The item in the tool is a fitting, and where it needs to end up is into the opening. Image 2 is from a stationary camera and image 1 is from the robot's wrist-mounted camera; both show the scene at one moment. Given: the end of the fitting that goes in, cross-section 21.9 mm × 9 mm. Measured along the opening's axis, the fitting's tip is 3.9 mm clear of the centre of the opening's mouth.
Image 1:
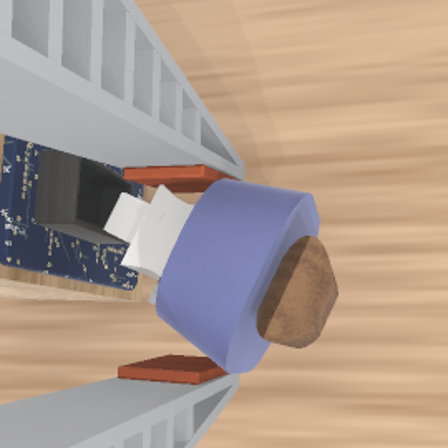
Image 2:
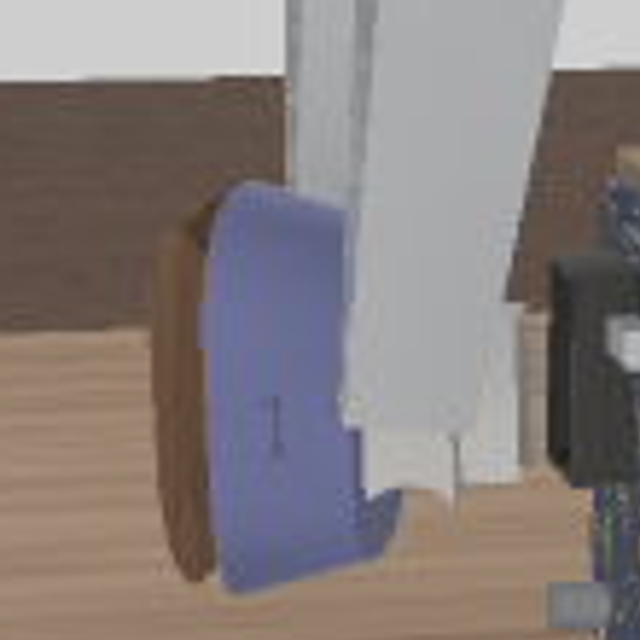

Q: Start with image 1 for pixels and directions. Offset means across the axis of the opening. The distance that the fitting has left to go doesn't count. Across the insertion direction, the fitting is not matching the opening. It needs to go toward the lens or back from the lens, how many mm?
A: Toward the lens, 3.2 mm.

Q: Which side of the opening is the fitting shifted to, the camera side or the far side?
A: The far side, 3.2 mm.

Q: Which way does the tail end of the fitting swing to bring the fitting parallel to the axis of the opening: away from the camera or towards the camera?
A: away

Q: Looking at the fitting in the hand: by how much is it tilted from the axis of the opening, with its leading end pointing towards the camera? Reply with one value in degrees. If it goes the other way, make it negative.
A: -2

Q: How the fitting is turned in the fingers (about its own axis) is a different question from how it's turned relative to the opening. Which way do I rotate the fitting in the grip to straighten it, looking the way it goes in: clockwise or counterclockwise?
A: counterclockwise

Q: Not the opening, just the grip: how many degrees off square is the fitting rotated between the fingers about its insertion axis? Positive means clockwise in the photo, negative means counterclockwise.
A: 8°

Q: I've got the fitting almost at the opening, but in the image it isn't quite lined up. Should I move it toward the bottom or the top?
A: top

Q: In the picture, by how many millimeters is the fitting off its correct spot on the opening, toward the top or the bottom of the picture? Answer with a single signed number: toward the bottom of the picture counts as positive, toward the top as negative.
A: +4.6 mm
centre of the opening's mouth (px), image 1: (106, 200)
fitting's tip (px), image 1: (129, 221)
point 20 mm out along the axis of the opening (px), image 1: (193, 200)
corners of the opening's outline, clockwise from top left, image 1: (82, 160), (130, 188), (127, 235), (78, 215)
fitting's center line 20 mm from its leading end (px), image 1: (207, 257)
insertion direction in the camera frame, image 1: [-0.98, -0.01, 0.22]
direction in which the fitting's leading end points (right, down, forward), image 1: [-0.89, -0.41, 0.21]
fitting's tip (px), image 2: (523, 393)
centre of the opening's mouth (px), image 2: (559, 369)
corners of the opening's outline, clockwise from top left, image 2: (552, 267), (571, 286), (567, 471), (548, 449)
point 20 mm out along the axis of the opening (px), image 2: (407, 374)
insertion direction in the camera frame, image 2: [0.97, -0.02, 0.26]
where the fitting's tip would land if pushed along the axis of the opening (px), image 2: (552, 392)
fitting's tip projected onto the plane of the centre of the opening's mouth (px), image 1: (113, 221)

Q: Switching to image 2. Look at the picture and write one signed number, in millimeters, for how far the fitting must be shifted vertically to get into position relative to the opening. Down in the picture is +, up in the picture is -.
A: -3.0 mm
